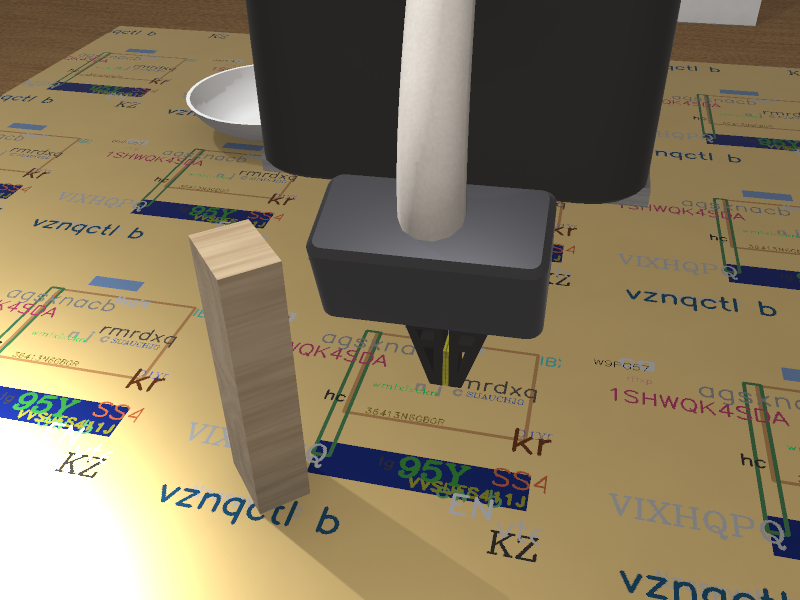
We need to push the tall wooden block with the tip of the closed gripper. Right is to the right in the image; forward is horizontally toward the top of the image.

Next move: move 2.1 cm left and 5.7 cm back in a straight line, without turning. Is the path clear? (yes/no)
yes
